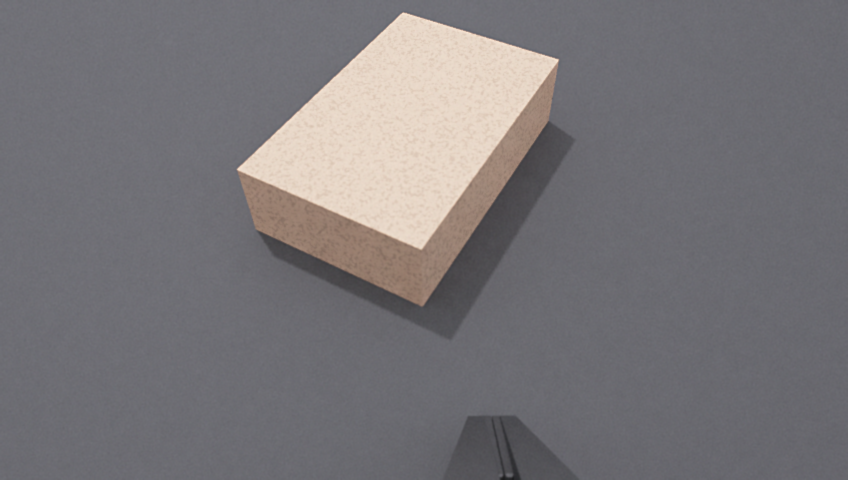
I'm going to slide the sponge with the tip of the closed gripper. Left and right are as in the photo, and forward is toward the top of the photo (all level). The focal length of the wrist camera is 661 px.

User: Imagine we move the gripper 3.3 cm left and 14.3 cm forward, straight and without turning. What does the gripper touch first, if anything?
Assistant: The sponge

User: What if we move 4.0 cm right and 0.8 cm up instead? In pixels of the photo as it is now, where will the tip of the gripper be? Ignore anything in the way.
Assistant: [663, 411]

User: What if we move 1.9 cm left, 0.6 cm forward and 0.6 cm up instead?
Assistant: [413, 393]
